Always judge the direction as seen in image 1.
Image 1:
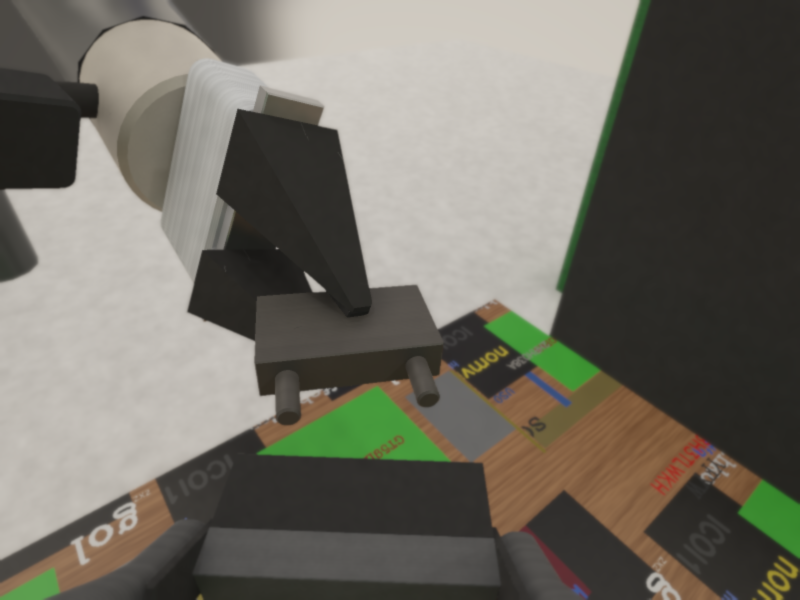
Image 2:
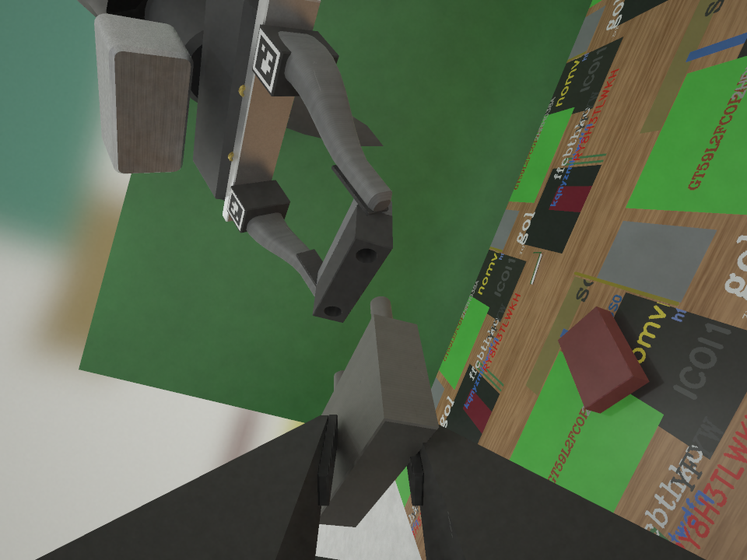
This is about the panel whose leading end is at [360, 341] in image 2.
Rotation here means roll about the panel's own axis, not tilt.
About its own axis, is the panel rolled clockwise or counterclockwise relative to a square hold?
Counterclockwise
